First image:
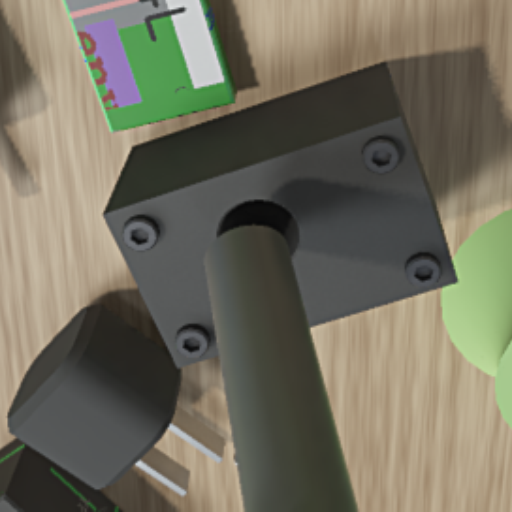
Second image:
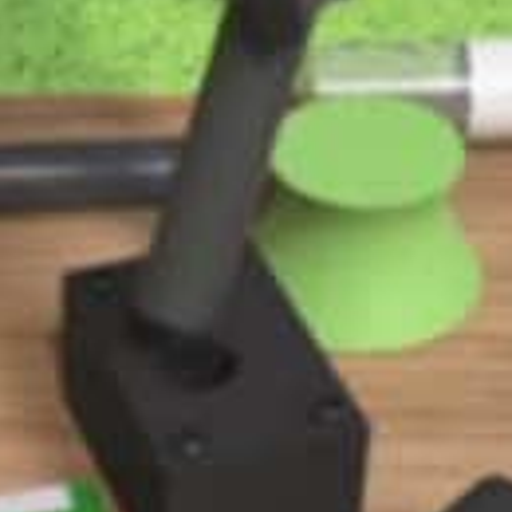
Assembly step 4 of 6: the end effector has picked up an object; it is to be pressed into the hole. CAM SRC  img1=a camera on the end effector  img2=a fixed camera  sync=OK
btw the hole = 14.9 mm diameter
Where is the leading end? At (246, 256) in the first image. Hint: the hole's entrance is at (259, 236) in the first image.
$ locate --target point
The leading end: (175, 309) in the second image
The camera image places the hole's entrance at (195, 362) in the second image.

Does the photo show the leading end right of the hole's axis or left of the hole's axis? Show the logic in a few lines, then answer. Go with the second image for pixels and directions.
Leading end at (175, 309), hole at (195, 362)
Gap along the axis ≈ 12.7 mm
Pushed straight in, it lands at (173, 367)
Its miss has a component of 21.2 px left
Scale that way ≈ 5.8 px/mm
Offset = 21.2 / 5.8 = 3.7 mm
So: Left
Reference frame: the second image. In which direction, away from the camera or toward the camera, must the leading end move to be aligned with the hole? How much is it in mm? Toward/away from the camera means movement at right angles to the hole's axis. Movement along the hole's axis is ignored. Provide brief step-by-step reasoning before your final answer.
The second image: leading end at (175, 309), hole at (195, 362)
The first image: leading end at (246, 256), hole at (259, 236)
Let g be the gap along the axis, d the offset away from the second image's camera, and s the offset to the right in the second image
s ≈ -3.7 mm
In the second image it looks 8.8 mm out along the axis: 0.77 g + 0.63 d = 8.8
In the first image it looks -1.9 mm across the axis (right is positive): 1.0 d + 0.07 s = -1.9
Solving: g = 12.8 mm, d = -1.6 mm
So: Away, 1.6 mm
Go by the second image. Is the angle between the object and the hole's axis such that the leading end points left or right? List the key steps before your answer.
Leading end at (175, 309)
30 mm back along its center line: (227, 145)
If it were straight, that would be at (179, 159)
The difference has a component of 47.9 px right
At about 6.25 px/mm, that's 47.9 / 6.25 = 7.7 mm
Its back end leans asin(7.7 / 30) = 15° that way, so its leading end points left
So: Left
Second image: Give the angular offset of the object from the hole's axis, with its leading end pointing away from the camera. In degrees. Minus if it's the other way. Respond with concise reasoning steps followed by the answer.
If it were straight, the object would be seen about 52° from end-on
It's seen about 66° from end-on
Its back end leans 66 - 52 = 14° away from the camera, so its leading end points toward the camera
So: -14
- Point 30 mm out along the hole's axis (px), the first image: (249, 338)
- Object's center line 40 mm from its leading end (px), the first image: (293, 475)
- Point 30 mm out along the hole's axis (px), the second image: (200, 219)
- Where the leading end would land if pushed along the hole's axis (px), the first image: (250, 219)
